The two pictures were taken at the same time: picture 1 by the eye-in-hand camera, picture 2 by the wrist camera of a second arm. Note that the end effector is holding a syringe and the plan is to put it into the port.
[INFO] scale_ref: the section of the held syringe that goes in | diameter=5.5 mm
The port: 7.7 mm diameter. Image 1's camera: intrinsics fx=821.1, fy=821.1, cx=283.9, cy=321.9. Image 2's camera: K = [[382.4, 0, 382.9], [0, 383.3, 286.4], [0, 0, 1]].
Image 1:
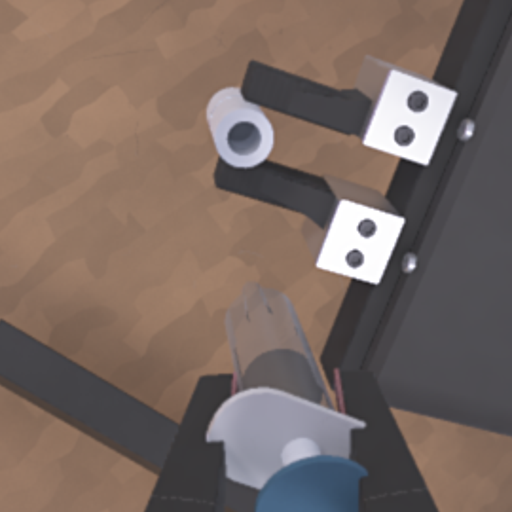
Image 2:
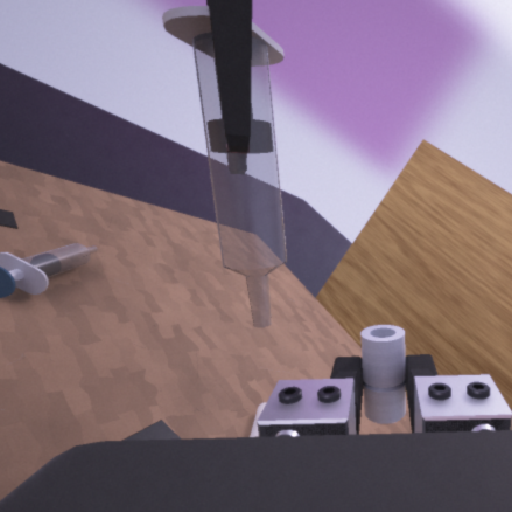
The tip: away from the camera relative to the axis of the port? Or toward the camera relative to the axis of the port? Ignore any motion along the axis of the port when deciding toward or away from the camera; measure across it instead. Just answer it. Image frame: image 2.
toward
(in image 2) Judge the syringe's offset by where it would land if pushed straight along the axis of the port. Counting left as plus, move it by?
-33 mm
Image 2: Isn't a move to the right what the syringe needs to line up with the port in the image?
Yes
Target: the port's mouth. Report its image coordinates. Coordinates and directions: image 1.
(244, 138)
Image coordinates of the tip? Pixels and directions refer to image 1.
(251, 290)
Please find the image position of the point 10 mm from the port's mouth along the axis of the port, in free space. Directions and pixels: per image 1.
(249, 149)
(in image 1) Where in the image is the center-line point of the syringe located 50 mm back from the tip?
(285, 402)
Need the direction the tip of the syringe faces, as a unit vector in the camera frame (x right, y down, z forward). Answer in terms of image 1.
[-0.15, -0.43, 0.89]
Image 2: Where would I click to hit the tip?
(262, 324)
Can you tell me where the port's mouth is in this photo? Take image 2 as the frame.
(382, 332)
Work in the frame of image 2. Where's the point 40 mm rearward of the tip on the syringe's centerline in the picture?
(244, 163)
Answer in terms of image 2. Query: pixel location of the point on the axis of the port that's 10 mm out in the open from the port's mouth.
(381, 300)
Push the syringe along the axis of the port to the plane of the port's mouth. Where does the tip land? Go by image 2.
(265, 351)
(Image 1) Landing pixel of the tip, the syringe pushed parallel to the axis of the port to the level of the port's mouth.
(247, 277)
